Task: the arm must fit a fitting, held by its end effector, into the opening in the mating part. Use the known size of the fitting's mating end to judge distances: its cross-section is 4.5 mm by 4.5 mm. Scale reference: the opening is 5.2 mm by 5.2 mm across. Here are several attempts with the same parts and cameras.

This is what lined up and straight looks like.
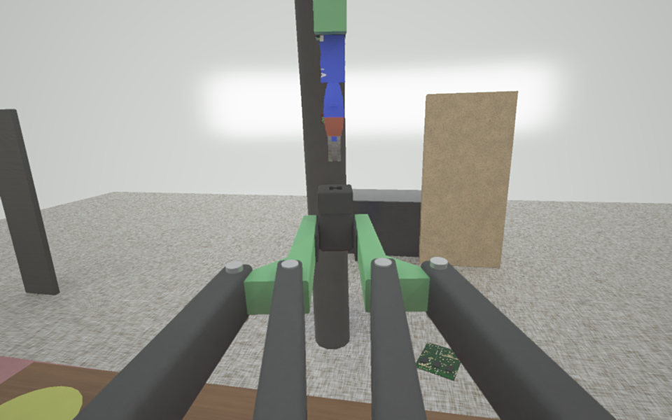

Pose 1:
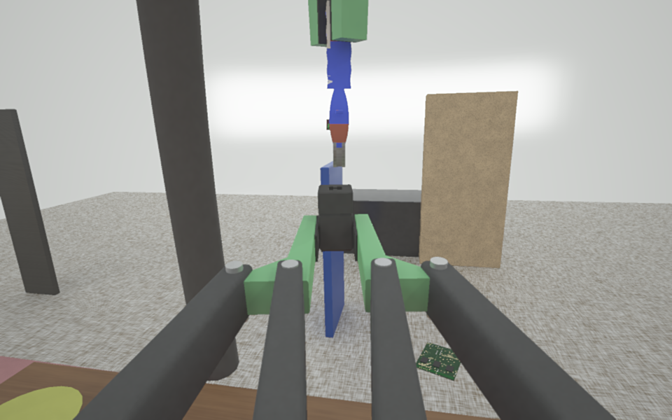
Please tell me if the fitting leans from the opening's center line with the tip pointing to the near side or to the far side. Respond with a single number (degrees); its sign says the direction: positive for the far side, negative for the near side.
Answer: 0
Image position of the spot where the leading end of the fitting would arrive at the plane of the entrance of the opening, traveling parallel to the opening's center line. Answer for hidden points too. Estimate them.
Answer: (339,188)
